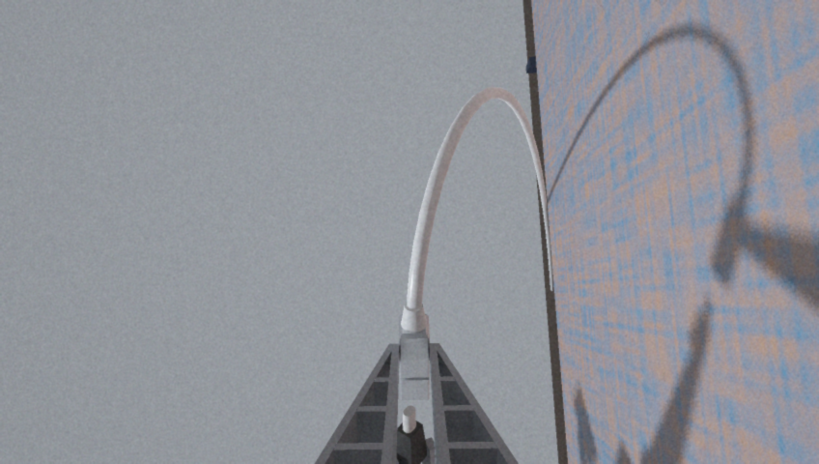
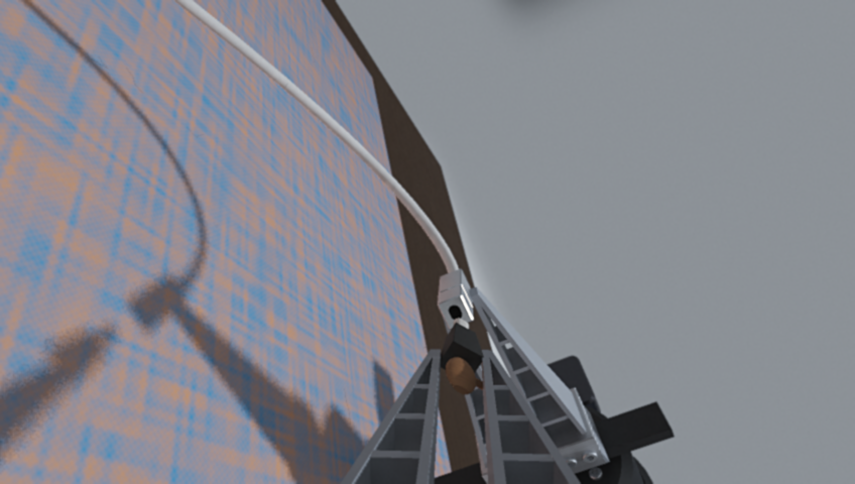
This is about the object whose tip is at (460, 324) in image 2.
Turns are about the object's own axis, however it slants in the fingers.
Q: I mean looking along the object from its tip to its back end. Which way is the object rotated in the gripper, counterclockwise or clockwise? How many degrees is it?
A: 30° counterclockwise
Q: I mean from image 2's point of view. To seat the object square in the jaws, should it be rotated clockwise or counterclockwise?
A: Counterclockwise
